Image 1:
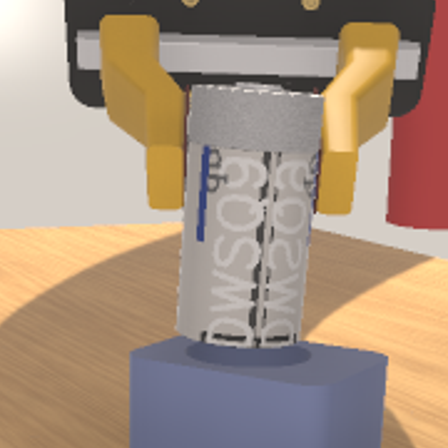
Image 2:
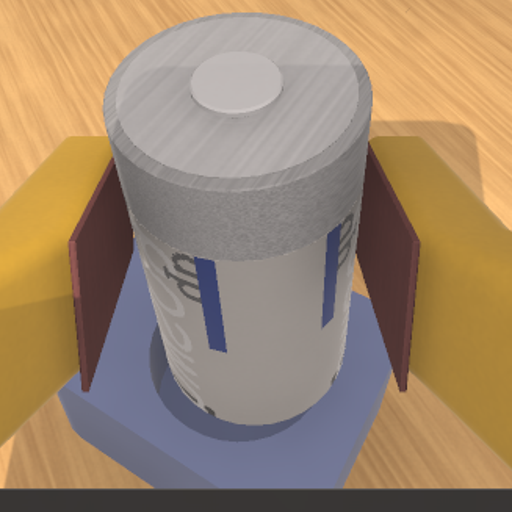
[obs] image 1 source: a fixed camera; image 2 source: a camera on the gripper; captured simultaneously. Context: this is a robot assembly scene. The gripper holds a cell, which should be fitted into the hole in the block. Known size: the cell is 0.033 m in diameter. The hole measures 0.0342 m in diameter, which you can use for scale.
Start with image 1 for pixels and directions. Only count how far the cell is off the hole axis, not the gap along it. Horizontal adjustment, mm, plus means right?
3.0 mm
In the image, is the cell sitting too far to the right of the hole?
No
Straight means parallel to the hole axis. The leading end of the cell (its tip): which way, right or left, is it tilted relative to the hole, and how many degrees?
Left, 2.8°
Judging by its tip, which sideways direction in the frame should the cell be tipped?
Right
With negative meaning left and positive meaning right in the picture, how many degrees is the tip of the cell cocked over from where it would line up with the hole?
-2.8°
